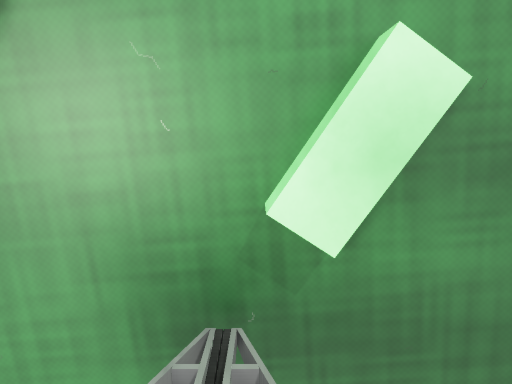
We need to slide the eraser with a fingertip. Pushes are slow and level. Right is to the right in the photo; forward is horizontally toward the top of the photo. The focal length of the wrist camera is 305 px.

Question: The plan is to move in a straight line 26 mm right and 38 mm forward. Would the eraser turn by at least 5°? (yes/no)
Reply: no
